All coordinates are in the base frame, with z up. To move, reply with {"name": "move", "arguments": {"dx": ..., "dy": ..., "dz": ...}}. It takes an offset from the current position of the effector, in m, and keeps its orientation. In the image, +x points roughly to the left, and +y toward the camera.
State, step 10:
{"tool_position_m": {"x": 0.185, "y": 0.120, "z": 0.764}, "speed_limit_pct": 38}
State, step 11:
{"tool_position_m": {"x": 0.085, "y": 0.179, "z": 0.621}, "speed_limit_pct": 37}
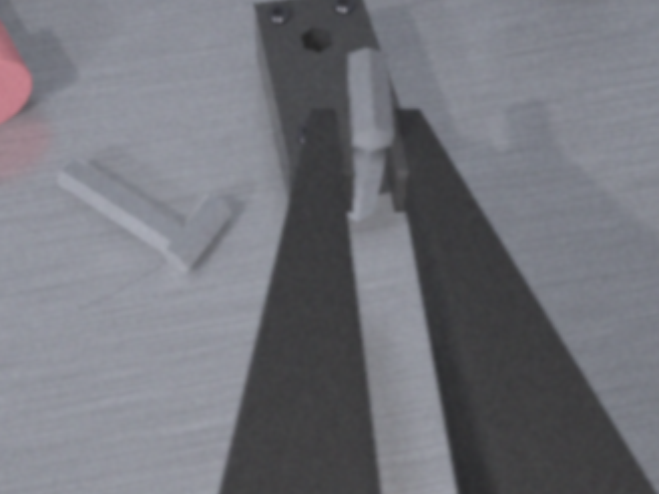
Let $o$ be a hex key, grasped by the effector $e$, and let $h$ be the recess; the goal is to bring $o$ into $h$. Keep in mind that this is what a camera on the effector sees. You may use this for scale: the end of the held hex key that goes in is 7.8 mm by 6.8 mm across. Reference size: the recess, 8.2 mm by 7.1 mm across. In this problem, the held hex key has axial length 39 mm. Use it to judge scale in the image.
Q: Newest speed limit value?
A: 37%
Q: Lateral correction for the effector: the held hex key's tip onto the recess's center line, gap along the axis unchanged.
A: {"name": "move", "arguments": {"dx": 0.012, "dy": -0.043, "dz": 0.000}}
